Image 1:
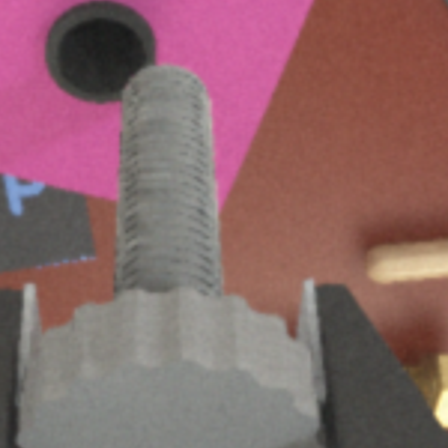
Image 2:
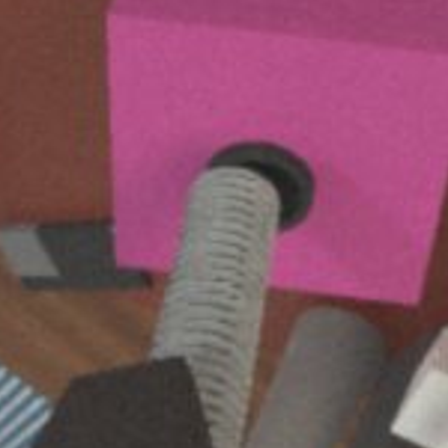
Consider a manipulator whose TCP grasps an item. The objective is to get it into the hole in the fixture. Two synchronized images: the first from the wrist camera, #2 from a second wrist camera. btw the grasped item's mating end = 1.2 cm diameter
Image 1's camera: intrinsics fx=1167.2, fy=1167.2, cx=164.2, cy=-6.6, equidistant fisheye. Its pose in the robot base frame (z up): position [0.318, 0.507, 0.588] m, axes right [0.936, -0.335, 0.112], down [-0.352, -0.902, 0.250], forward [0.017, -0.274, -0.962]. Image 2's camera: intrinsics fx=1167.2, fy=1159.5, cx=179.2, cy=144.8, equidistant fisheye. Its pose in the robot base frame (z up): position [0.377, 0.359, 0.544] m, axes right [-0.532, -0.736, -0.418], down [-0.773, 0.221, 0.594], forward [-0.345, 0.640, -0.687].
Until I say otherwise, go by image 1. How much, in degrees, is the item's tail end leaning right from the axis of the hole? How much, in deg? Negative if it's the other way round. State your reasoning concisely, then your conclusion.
Tip at (165, 99)
50 mm back along its center line: (169, 376)
If it were straight, that would be at (184, 377)
The difference has a component of 14.4 px left
At about 10.08 px/mm, that's 14.4 / 10.08 = 1.4 mm
Its tail end leans asin(1.4 / 50) = 2° that way, so its tip points right
Answer: -2

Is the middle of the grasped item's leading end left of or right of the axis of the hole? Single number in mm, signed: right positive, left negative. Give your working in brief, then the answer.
Tip at (165, 99), hole at (101, 57)
Gap along the axis ≈ 10.1 mm
Pushed straight in, it lands at (163, 60)
Its miss has a component of 62.0 px right
Scale that way ≈ 7.1 px/mm
Offset = 62.0 / 7.1 = 8.7 mm
Answer: 8.7

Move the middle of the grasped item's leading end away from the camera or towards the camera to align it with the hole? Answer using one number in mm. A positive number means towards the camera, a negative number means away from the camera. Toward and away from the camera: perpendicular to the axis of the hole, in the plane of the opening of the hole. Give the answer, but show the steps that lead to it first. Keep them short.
Image 1: tip at (165, 99), hole at (101, 57)
Image 2: tip at (234, 198), hole at (257, 194)
Let g be the gap along the axis, d the offset away from image 1's camera, and s the offset to the right in image 1
s ≈ 8.7 mm
In image 1 it looks 5.5 mm out along the axis: 0.52 g + 0.85 d - 0.04 s = 5.5
In image 2 it looks 1.0 mm out along the axis: 0.69 g - 0.28 d - 0.67 s = 1.0
Solving: g = 10.2 mm, d = 0.7 mm
Answer: 0.7
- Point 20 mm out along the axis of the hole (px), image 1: (99, 140)
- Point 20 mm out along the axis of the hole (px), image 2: (236, 300)
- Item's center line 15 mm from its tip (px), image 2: (217, 285)
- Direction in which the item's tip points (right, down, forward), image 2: [0.17, -0.67, 0.72]
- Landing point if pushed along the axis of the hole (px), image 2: (245, 147)
